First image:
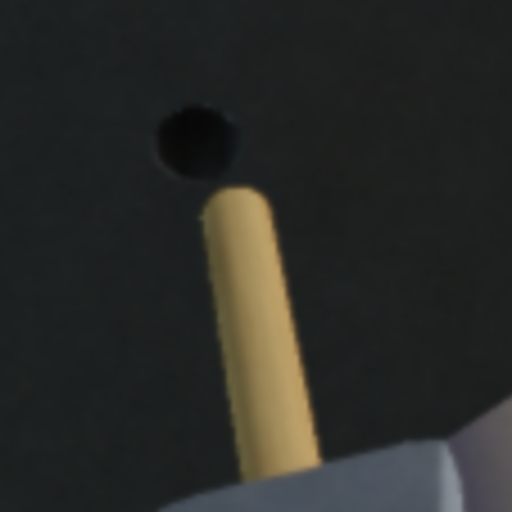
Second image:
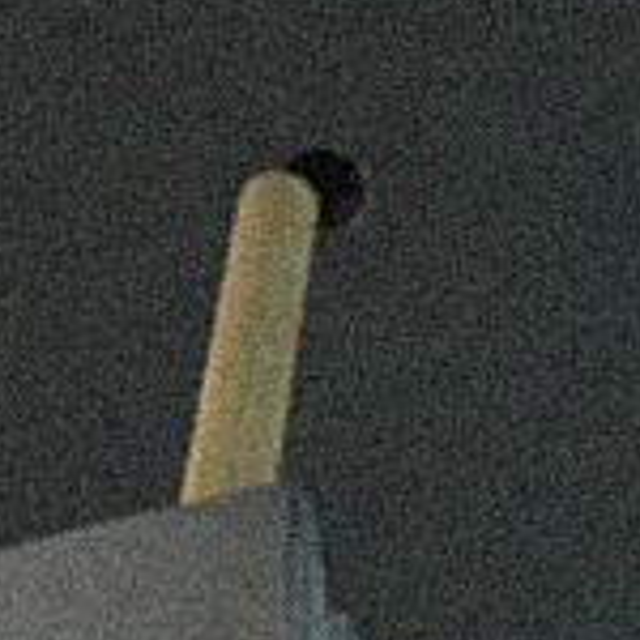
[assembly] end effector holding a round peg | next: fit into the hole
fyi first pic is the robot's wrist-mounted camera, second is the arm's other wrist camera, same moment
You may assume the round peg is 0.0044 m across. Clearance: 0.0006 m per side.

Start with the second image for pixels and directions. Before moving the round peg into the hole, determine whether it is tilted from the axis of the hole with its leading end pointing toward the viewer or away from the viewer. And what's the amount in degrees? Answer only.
Toward, 3°

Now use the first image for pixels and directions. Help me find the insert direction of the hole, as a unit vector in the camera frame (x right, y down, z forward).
[-0.06, -0.71, 0.70]

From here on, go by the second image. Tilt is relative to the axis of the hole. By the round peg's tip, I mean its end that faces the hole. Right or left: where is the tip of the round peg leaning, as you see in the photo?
right

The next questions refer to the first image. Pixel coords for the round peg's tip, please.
[236, 217]

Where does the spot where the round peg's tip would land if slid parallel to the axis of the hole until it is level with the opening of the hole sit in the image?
[233, 171]

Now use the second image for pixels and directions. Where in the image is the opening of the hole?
[319, 194]

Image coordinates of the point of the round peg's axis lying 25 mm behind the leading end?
[232, 474]

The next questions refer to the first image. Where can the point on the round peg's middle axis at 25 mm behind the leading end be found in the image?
[276, 444]

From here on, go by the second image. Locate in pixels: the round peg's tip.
[278, 206]

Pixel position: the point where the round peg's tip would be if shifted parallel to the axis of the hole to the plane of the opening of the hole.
[280, 160]

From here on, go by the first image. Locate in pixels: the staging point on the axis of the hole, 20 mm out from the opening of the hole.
[202, 323]

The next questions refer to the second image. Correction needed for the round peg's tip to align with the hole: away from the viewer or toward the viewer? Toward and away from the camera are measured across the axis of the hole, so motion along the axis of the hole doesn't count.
Away

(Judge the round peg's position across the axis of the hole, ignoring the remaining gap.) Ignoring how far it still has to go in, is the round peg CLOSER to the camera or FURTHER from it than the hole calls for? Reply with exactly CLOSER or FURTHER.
CLOSER

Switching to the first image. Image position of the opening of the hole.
[197, 145]

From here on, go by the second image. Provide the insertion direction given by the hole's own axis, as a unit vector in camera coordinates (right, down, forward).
[0.06, -0.66, 0.75]

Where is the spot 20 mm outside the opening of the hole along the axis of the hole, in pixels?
[313, 378]

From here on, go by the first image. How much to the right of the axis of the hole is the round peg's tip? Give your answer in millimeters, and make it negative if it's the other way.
2

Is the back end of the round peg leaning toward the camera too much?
Yes

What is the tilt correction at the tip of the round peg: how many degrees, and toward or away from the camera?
3° toward the camera
